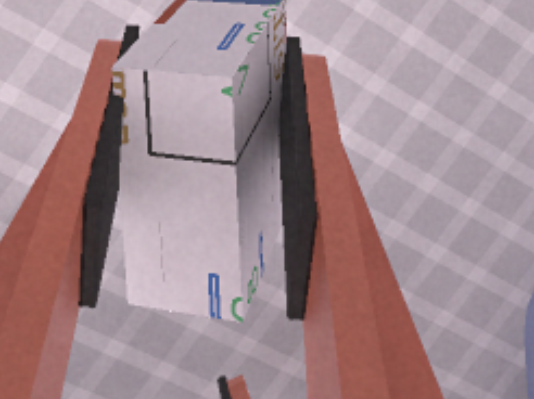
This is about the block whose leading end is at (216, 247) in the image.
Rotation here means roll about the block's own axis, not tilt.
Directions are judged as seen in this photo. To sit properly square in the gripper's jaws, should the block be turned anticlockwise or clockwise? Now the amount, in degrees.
anticlockwise, 17°
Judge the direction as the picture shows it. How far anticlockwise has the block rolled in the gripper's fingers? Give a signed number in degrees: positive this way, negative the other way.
-17
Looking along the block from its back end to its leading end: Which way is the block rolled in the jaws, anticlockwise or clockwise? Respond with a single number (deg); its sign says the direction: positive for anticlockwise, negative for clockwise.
-17
